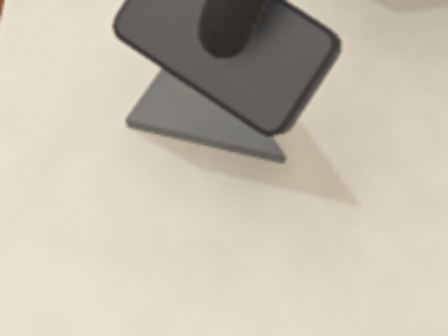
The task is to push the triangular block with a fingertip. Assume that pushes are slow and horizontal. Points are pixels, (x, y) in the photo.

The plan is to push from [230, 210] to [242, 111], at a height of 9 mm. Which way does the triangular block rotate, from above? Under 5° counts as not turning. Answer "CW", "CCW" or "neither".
CCW
